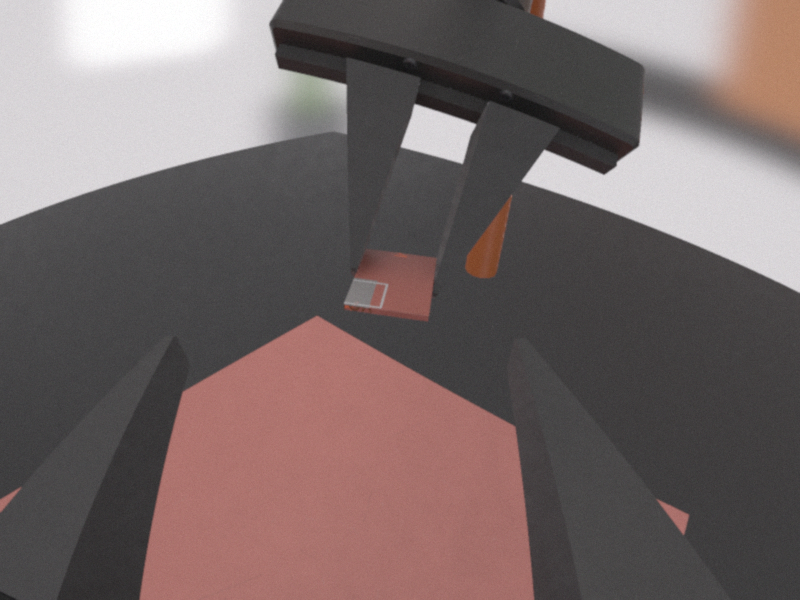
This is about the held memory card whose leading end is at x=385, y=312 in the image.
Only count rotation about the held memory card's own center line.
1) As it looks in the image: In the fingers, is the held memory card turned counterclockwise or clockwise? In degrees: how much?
counterclockwise, 12°

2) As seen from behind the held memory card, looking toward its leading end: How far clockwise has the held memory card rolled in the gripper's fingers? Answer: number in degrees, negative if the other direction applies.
12

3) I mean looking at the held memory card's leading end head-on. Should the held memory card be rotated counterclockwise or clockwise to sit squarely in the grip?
clockwise
